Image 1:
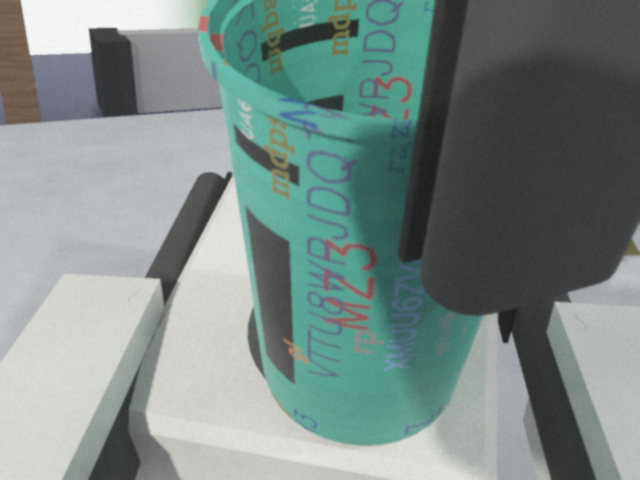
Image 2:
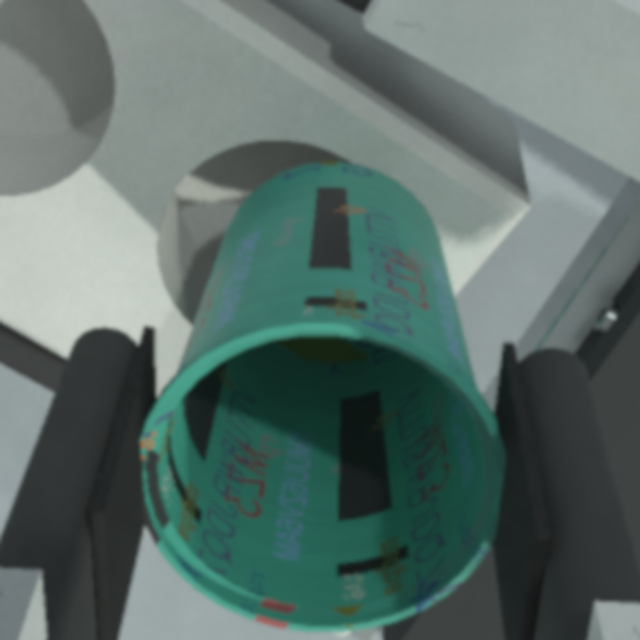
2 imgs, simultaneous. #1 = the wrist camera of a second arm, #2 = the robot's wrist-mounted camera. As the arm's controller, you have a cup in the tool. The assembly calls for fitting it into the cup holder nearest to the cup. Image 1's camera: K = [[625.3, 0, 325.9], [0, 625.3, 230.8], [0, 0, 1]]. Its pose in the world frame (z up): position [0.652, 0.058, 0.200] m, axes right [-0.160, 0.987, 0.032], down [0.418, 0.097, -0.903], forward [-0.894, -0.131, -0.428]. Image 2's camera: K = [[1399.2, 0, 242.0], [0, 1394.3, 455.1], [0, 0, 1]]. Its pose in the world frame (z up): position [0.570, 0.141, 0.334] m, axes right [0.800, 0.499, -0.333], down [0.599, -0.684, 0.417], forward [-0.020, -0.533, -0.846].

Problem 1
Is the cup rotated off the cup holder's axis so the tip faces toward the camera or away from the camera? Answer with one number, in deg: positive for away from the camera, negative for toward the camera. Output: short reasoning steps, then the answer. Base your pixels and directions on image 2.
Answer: If it were straight, the cup would be seen about 27° from end-on
It's seen about 25° from end-on
Its back end leans 27 - 25 = 2° toward the camera, so its tip points away from the camera
So: +2

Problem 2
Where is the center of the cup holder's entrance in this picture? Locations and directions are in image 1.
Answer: [348, 324]

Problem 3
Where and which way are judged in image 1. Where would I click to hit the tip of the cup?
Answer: [360, 357]

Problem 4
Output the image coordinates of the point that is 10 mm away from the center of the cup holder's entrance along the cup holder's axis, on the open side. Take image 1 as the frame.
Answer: [349, 289]

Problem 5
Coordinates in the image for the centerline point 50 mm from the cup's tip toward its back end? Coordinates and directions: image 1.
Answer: [385, 118]

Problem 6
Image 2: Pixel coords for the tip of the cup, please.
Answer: [331, 267]

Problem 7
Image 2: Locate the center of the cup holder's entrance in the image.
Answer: [278, 256]

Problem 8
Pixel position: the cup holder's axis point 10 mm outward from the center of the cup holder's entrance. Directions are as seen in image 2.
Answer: [274, 285]

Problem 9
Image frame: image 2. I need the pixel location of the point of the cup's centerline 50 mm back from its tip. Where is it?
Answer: [322, 432]

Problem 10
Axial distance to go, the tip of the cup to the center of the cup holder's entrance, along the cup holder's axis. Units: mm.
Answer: 0.9 mm

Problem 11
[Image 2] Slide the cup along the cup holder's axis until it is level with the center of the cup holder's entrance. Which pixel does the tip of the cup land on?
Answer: [331, 265]

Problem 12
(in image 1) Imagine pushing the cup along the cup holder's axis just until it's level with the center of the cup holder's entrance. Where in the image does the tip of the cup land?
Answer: [359, 360]

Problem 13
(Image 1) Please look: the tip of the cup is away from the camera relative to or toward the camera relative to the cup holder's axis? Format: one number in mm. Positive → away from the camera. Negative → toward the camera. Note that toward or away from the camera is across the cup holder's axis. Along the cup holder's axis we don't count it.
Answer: -8.2

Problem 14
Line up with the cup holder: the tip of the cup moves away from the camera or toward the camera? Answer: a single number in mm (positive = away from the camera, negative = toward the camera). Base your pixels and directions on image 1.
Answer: +8.2
